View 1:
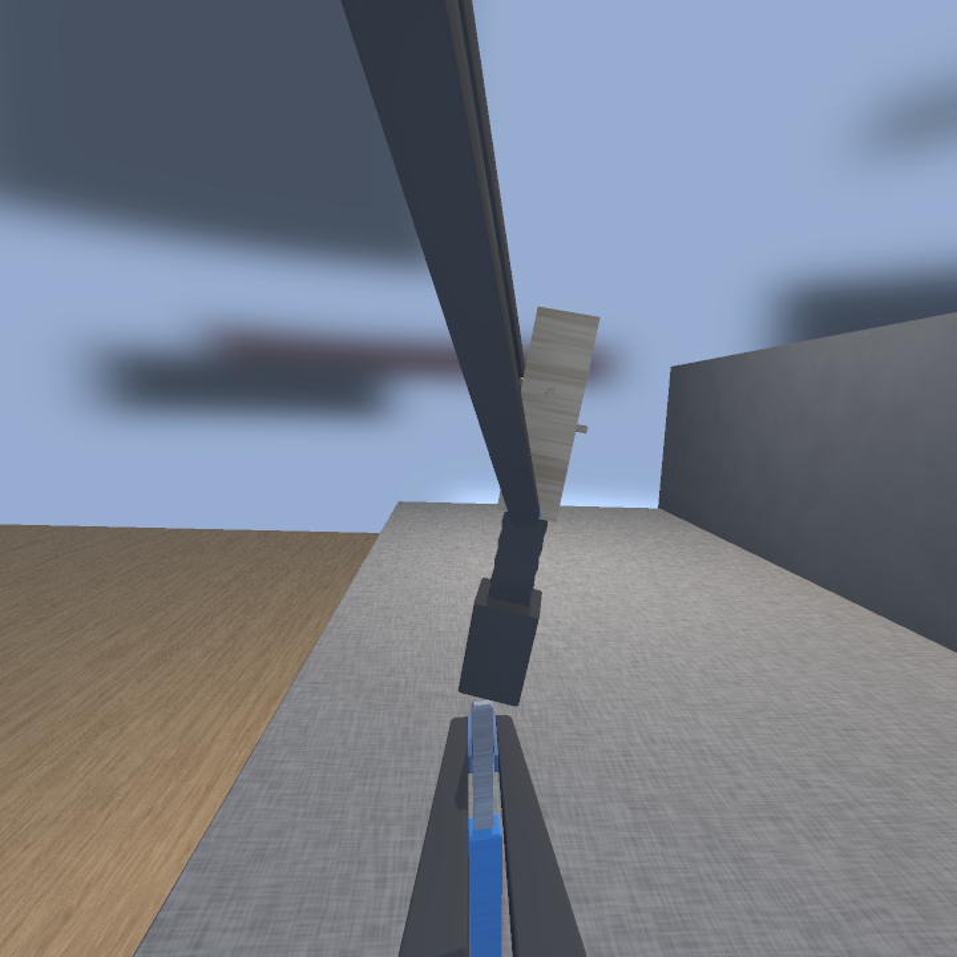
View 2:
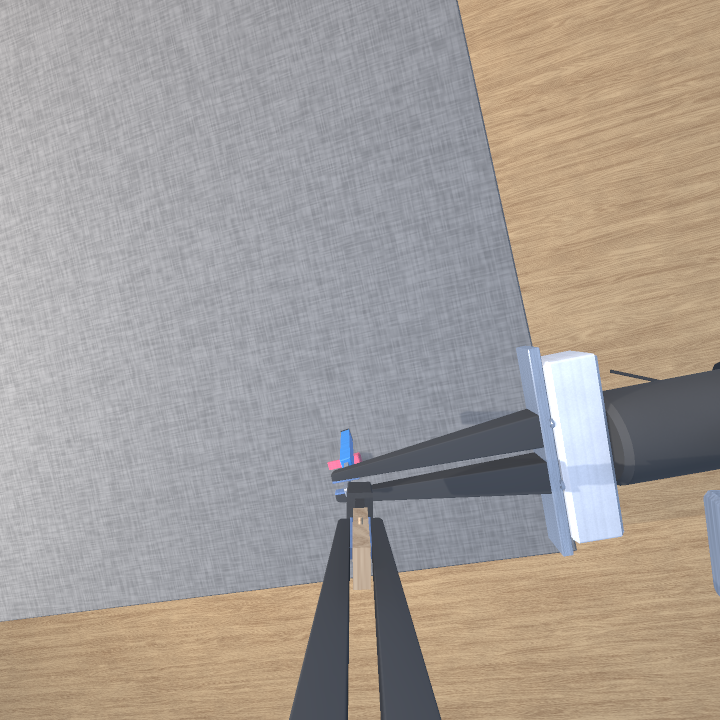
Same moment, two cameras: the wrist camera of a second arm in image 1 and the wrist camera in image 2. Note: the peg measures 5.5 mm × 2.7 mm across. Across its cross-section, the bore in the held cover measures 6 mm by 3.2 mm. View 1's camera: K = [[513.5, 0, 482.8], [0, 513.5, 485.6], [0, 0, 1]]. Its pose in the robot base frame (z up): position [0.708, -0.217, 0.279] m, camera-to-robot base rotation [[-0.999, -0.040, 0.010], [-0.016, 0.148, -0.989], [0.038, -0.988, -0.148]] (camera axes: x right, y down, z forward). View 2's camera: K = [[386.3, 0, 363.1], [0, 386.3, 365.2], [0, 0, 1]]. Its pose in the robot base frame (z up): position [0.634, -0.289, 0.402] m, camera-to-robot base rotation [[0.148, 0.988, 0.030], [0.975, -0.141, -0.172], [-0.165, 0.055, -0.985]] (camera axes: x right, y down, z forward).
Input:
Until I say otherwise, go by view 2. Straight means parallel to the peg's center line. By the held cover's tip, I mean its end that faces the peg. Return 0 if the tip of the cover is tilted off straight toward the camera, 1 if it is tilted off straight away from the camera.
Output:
1
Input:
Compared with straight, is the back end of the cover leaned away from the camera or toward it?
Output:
Toward the camera
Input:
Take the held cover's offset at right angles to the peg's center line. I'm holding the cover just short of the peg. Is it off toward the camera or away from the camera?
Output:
It's off toward the camera.
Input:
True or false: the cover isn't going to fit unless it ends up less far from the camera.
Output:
False
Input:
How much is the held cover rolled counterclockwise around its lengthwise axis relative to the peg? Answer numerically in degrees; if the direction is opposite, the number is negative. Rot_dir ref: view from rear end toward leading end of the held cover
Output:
-18
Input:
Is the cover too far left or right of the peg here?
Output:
right
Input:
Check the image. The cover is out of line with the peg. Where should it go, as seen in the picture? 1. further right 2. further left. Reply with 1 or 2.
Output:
2
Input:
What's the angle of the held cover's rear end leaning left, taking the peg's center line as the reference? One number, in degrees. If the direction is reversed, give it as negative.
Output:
1
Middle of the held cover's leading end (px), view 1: (491, 683)
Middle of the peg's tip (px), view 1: (481, 702)
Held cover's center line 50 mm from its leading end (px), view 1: (530, 494)
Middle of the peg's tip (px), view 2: (347, 493)
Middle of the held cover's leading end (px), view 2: (359, 496)
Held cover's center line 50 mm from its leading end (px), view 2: (360, 527)
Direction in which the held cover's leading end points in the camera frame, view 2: [-0.02, 0.10, 0.99]
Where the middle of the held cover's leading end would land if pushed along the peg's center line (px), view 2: (358, 487)
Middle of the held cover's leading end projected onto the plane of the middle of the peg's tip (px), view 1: (491, 721)
